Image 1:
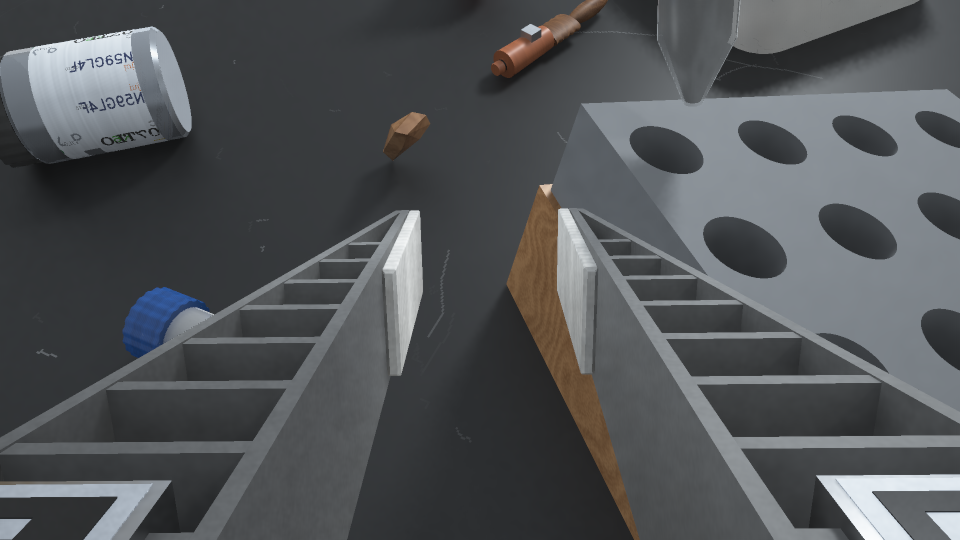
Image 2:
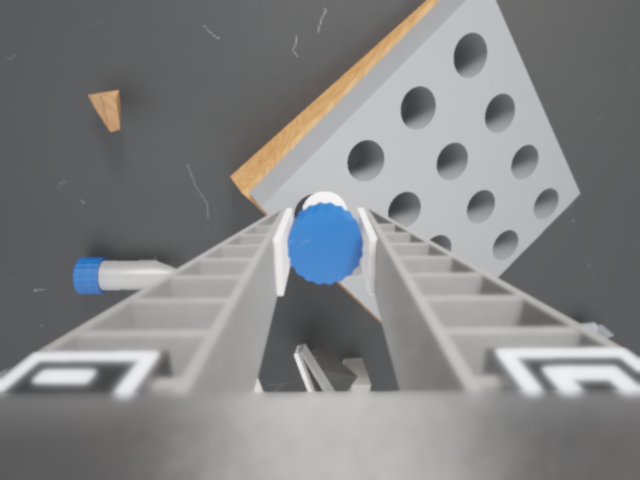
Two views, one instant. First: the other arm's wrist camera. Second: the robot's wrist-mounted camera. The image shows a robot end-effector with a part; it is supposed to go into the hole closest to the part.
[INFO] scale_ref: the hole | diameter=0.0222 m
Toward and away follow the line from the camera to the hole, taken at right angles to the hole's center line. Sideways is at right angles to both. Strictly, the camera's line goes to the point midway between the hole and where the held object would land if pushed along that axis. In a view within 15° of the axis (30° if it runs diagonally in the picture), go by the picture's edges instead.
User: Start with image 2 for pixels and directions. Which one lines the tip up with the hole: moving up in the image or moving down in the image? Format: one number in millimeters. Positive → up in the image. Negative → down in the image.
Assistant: -7.7
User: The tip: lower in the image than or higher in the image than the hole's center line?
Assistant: Higher
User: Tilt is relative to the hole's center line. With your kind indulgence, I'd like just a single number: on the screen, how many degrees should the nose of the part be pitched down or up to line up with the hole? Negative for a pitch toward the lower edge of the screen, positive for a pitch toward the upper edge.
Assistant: +3°
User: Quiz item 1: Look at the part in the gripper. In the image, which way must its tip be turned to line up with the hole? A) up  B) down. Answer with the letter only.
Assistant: A
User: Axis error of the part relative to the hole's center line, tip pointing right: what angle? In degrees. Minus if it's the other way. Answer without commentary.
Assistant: 21
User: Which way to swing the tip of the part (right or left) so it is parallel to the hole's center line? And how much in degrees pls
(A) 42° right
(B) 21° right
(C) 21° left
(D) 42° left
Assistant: C
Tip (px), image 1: (692, 102)
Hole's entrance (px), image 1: (666, 149)
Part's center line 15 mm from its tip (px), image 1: (695, 50)
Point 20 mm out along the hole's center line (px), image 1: (695, 89)
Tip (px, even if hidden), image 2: (324, 205)
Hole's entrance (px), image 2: (313, 214)
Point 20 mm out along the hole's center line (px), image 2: (327, 225)
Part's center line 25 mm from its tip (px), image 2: (324, 217)
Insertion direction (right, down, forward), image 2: [-0.34, -0.33, 0.88]
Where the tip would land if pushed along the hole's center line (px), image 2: (316, 199)
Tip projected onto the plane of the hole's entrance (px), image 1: (675, 138)
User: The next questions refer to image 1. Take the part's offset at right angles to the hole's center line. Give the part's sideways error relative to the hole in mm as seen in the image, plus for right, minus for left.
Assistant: +1.0 mm
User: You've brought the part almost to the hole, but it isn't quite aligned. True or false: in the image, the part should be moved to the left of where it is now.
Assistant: True
